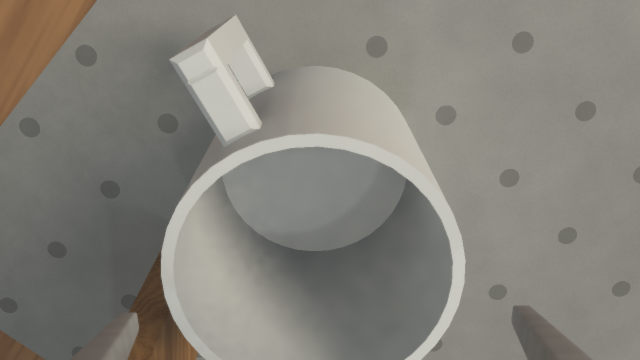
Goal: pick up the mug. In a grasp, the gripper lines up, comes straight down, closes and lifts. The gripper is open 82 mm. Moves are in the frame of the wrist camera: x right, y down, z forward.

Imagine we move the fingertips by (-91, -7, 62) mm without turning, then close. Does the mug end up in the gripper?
No.
